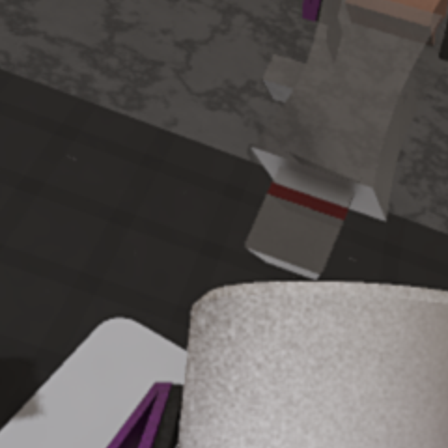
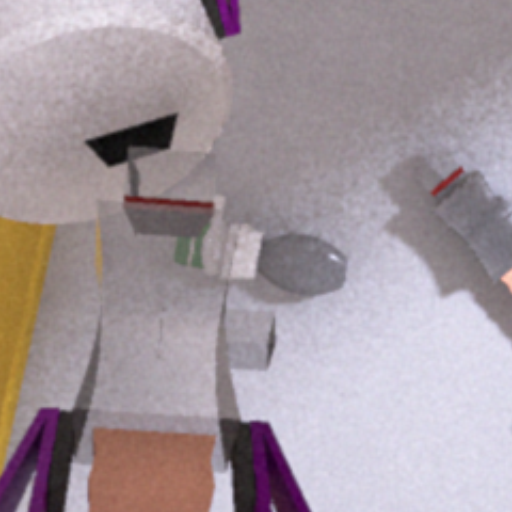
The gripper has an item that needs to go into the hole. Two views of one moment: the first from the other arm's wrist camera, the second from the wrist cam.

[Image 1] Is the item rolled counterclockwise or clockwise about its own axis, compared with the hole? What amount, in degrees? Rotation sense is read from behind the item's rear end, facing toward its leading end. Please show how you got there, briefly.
Across its leading end, its midline runs from [252, 253] to [321, 278]
Matched to the hole, that would run from [251, 251] to [322, 280]
So it's rolled about 11° clockwise
=> clockwise, 11 degrees
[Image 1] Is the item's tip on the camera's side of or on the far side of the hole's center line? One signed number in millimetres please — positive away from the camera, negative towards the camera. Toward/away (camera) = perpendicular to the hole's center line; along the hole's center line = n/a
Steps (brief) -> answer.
Image 1: leading end at [286, 266], hole at [310, 307]
Image 2: leading end at [171, 162], hole at [135, 142]
Let g be the gap along the axis, d the offset away from image 1's camera, and s the offset to the right in image 1
s ≈ -4.6 mm
In image 1 it looks 6.8 mm out along the axis: 0.99 g - 0.13 d = 6.8
In image 2 it looks 5.1 mm out along the axis: 0.78 g + 0.63 d - 0.01 s = 5.1
Solving: g = 6.8 mm, d = -0.4 mm
=> -0.4
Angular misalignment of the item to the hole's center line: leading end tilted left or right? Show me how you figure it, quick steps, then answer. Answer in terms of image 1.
Leading end at [286, 266]
50 mm back along its center line: [390, 21]
If it were straight, that would be at [306, 2]
The difference has a component of 85.4 px right
At about 5.32 px/mm, that's 85.4 / 5.32 = 16.1 mm
Its rear end leans asin(16.1 / 50) = 19° that way, so its leading end points left
=> left
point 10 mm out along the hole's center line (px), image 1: [314, 249]
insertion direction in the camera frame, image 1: [-0.04, 0.96, -0.29]
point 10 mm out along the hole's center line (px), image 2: [150, 186]
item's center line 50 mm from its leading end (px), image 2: [153, 448]
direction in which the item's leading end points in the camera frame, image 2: [0.03, -0.78, 0.63]
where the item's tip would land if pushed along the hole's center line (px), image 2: [160, 132]
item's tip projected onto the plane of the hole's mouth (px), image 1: [283, 305]
